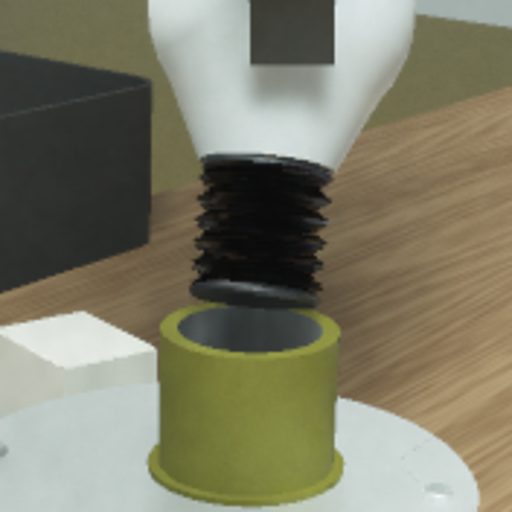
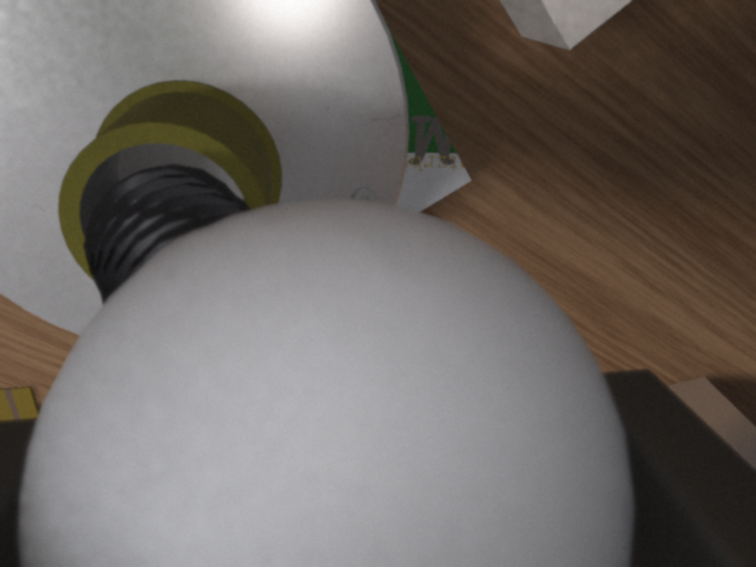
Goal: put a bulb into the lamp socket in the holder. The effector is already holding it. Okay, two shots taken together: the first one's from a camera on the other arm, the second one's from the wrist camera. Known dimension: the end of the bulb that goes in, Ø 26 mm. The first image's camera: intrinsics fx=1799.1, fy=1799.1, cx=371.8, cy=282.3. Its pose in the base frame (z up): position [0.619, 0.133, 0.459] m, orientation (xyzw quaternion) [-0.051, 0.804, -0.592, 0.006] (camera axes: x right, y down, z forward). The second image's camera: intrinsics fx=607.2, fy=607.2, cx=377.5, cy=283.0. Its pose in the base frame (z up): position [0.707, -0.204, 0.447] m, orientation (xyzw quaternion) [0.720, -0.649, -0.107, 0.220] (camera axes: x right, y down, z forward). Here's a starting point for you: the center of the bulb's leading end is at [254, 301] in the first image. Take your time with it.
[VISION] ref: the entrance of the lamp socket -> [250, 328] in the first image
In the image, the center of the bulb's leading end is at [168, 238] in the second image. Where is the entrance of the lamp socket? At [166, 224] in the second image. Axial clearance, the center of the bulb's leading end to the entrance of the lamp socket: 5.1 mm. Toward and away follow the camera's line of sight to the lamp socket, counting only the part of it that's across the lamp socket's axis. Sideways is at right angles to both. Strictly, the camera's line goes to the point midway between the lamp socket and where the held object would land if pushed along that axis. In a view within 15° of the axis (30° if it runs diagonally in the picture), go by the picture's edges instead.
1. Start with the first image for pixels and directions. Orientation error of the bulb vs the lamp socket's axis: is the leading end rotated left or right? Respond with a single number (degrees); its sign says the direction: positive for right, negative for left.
-4
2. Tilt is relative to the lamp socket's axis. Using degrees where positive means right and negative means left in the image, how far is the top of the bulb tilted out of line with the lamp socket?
4°
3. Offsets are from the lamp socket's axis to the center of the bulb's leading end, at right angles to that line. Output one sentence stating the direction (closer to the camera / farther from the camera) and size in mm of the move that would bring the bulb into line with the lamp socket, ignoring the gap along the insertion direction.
Move it 1.0 mm closer to the camera.
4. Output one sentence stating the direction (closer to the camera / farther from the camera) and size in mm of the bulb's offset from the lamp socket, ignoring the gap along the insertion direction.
The bulb is 1.0 mm farther from the camera.
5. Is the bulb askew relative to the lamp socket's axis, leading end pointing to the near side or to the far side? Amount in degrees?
Near side, 24°
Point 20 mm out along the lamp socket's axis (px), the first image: [253, 226]
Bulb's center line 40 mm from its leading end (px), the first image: [274, 95]
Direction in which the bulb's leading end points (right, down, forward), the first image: [-0.09, 0.99, -0.13]
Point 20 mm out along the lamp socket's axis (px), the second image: [141, 277]
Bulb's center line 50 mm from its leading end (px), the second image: [303, 428]
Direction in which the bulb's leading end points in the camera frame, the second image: [-0.53, -0.44, 0.72]
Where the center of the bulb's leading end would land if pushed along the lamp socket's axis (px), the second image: [173, 227]
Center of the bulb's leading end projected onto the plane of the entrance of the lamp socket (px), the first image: [253, 326]
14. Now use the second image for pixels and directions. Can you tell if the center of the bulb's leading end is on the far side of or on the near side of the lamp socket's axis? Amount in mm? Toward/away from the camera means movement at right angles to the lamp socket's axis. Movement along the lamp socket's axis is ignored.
0.0 mm
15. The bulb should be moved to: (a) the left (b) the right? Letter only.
a
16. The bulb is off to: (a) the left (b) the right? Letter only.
b
